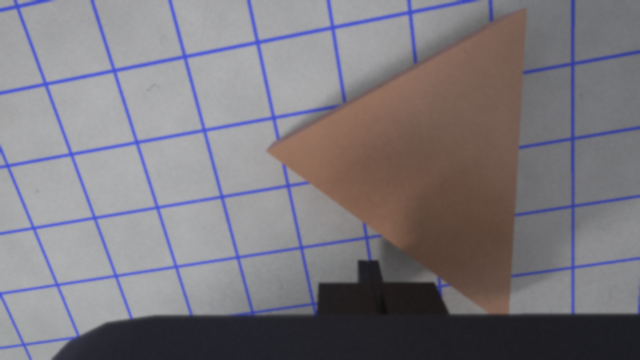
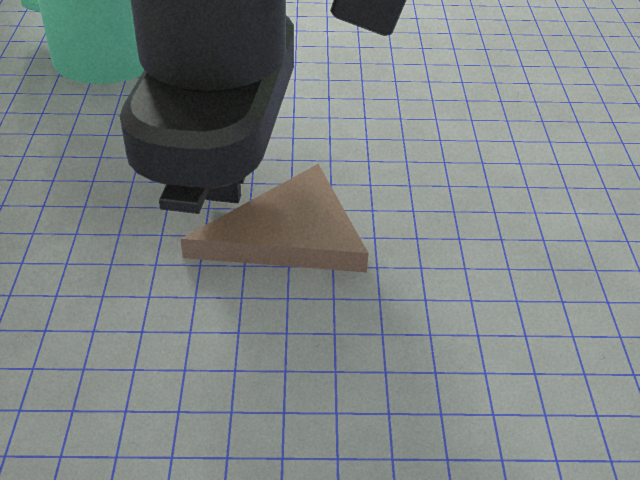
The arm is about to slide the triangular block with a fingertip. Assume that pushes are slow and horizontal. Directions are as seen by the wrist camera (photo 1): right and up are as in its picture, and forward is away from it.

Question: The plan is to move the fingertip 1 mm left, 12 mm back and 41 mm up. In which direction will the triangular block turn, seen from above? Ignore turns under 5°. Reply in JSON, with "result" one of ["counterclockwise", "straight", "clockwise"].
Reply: {"result": "clockwise"}
